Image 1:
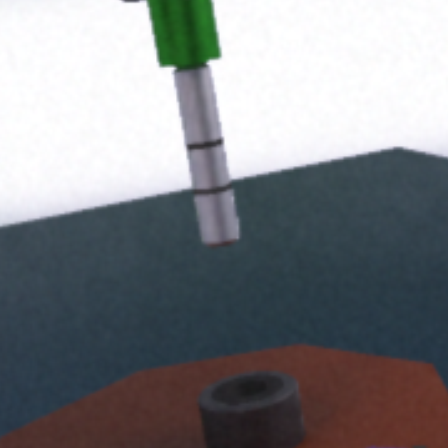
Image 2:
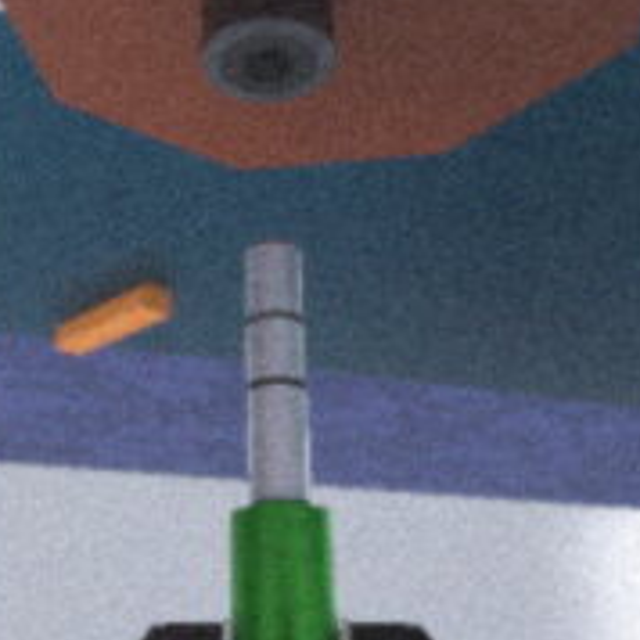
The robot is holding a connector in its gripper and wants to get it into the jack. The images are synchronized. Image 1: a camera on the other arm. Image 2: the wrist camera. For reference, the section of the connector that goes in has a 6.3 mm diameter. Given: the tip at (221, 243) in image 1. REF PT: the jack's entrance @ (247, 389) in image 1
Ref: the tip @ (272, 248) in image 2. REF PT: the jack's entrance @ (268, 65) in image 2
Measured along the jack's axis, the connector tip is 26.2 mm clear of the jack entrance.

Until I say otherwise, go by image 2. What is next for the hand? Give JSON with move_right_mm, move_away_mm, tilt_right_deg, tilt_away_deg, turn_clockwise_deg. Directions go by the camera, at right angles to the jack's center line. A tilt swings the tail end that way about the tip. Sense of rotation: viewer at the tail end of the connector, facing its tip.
{"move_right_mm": 0.0, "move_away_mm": 0.3, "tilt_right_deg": 0, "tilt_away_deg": 0, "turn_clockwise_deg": 0}
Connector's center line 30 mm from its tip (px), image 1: (190, 63)
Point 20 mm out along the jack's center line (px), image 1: (229, 278)
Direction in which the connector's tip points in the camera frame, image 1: [0.14, 0.96, 0.23]
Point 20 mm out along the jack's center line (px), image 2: (271, 202)
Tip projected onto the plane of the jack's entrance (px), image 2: (268, 64)
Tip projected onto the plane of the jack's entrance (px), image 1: (246, 389)
